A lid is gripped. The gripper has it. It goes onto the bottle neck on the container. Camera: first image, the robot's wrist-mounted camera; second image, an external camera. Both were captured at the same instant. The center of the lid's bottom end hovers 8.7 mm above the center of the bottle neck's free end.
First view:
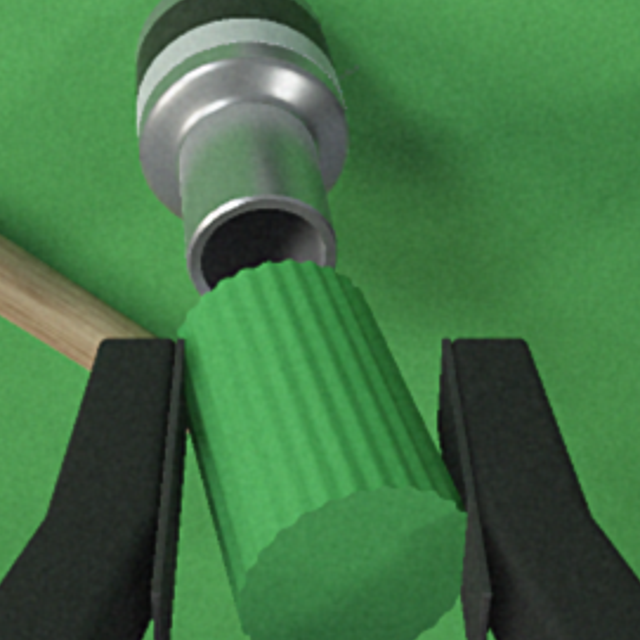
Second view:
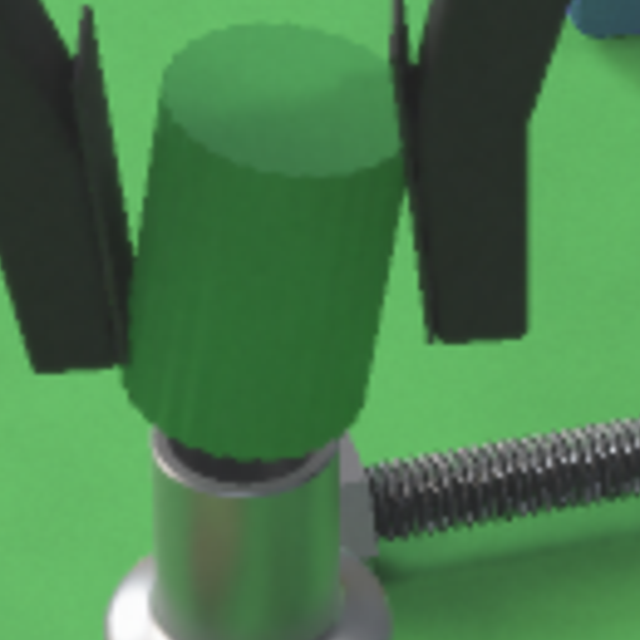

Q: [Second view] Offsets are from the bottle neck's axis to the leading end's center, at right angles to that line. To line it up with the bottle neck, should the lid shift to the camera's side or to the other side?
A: the other side

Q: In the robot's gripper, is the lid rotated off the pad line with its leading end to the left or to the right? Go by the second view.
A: Left

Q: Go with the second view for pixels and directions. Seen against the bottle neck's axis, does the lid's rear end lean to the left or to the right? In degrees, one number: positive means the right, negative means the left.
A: 8

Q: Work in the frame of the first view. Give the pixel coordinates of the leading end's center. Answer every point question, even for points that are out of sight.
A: (272, 343)

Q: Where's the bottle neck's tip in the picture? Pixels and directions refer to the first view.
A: (263, 259)

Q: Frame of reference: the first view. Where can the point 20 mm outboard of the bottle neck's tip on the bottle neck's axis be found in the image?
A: (284, 398)

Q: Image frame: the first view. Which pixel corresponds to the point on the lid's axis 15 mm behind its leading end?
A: (314, 455)

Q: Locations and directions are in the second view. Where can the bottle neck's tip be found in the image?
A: (245, 433)

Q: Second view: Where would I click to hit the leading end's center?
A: (242, 378)

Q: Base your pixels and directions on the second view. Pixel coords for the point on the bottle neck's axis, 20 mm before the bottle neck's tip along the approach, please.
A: (241, 242)

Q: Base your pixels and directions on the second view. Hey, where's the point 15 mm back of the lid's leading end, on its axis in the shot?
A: (267, 234)

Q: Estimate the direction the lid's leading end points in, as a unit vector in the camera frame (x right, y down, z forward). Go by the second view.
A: [-0.15, 0.85, 0.51]

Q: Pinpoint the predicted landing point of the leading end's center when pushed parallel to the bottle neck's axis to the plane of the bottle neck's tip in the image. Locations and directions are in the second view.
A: (244, 460)

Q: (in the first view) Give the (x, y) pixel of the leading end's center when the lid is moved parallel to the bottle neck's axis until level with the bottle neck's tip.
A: (264, 287)
